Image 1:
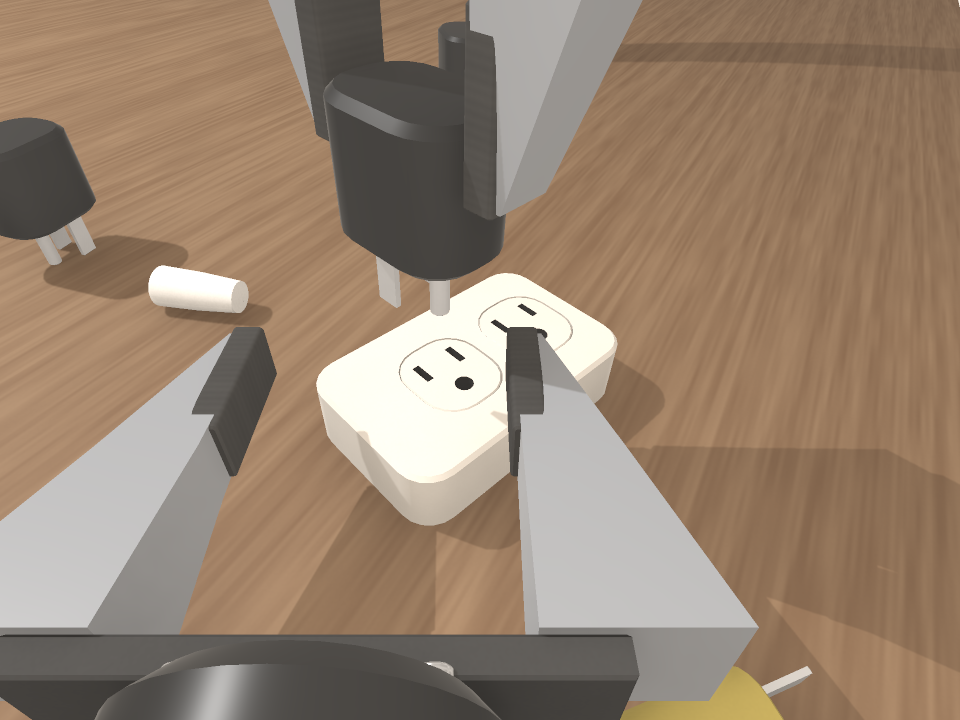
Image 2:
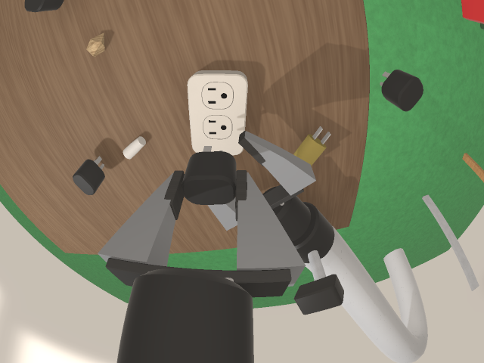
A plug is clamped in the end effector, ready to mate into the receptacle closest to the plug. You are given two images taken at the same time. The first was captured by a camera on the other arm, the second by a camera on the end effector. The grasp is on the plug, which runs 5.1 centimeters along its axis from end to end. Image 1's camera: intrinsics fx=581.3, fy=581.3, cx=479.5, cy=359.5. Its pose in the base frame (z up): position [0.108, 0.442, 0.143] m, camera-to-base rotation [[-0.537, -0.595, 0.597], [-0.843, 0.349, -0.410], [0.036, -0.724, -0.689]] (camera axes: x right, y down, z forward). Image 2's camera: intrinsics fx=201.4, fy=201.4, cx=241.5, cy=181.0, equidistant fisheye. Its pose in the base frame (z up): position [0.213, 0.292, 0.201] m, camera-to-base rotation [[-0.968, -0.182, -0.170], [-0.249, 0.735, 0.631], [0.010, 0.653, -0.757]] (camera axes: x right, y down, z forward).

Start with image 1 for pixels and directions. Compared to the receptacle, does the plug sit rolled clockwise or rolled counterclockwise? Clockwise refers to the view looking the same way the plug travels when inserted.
counterclockwise

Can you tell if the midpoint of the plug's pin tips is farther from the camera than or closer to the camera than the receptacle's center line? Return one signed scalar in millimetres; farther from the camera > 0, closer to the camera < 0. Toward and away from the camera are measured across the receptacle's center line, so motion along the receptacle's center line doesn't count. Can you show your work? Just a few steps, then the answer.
Image 1: leading end at (423, 300), receptacle at (450, 372)
Image 2: leading end at (214, 152), receptacle at (217, 127)
Let g be the gap along the axis, d the offset away from image 1's camera, and s the offset to the right in image 1
s ≈ -7.0 mm
In image 1 it looks 18.0 mm out along the axis: 0.71 g + 0.71 d + 0.02 s = 18.0
In image 2 it looks 1.8 mm across the axis (right is positive): -0.88 d + 0.48 s = 1.8
Solving: g = 31.4 mm, d = -5.9 mm
Answer: -5.9

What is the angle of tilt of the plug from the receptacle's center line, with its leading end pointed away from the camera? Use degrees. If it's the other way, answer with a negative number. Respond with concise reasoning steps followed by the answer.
If it were straight, the plug would be seen about 52° from end-on
It's seen about 52° from end-on
Its tail end leans 52 - 52 = 0°
Answer: 0
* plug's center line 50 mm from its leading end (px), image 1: (417, 92)
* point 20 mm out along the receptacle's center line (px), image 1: (450, 320)
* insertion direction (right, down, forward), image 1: [-0.04, 0.72, 0.69]
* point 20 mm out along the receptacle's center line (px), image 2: (215, 137)
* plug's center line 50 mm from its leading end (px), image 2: (208, 192)
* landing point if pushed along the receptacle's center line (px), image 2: (217, 135)
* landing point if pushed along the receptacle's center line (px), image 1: (426, 387)

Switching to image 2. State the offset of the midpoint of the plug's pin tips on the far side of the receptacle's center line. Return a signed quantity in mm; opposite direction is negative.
9.0

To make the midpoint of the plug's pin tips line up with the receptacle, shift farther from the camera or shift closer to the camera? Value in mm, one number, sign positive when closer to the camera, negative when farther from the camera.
9.0
